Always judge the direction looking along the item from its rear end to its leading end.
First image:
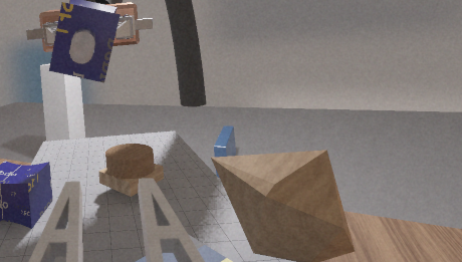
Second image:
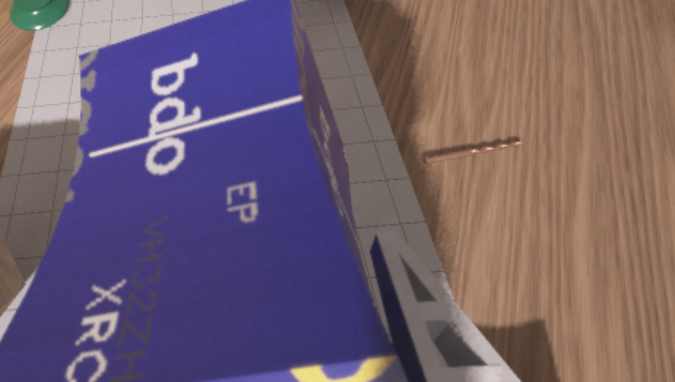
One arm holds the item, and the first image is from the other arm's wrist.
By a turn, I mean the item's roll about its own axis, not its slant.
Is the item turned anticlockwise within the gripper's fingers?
Yes

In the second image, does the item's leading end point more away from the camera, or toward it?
Away

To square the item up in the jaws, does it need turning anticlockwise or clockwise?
Clockwise
